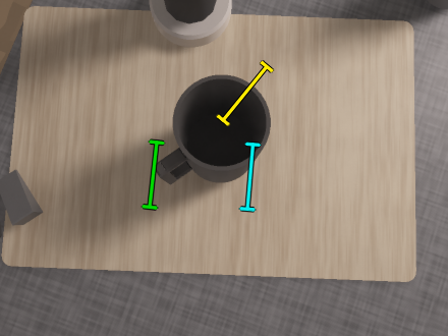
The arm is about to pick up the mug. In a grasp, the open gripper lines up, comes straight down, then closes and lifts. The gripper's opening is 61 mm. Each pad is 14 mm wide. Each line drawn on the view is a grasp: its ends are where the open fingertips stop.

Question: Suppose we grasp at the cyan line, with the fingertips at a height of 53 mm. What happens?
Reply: A finger hits the mug on the way in.
